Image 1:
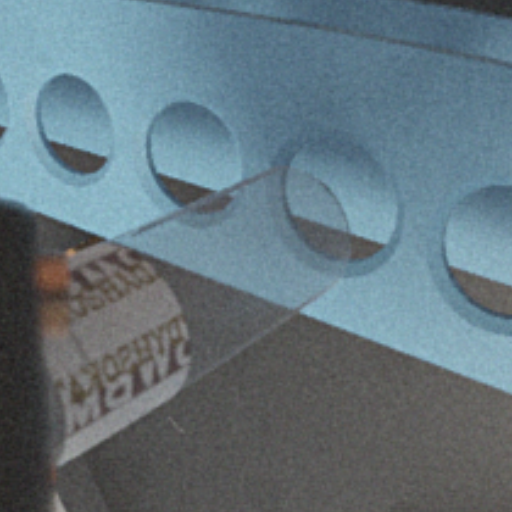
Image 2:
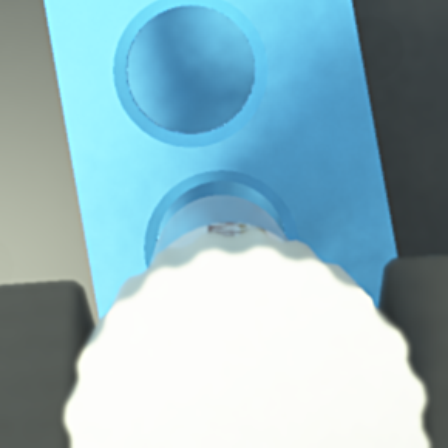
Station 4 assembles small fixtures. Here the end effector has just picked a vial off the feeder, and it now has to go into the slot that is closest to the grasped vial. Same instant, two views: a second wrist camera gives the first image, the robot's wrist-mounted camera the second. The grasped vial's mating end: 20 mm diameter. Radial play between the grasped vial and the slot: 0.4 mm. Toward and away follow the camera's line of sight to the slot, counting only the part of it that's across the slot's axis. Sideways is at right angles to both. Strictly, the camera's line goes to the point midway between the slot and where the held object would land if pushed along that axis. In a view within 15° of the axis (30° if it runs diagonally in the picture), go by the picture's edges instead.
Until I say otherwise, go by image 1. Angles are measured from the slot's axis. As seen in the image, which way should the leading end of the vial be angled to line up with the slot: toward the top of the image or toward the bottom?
top
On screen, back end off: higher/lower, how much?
Higher, 4°
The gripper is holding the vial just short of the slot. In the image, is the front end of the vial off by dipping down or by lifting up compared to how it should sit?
down
